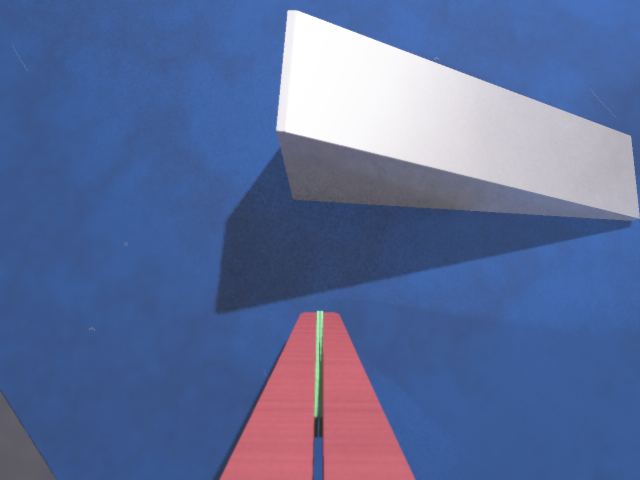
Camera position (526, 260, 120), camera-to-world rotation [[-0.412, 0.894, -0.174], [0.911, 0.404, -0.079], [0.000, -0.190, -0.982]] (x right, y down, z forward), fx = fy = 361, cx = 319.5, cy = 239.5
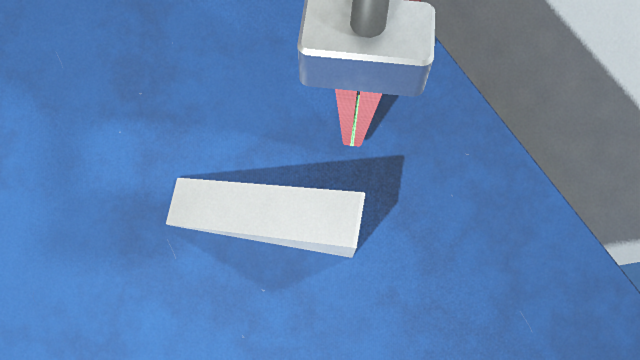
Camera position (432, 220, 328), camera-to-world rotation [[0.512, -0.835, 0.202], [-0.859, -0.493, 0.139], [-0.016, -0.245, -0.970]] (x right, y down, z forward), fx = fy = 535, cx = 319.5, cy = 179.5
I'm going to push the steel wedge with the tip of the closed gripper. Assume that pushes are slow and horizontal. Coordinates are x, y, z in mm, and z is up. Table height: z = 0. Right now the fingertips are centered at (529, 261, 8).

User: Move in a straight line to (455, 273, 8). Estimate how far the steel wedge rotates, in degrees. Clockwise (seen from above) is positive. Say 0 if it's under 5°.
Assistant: 0
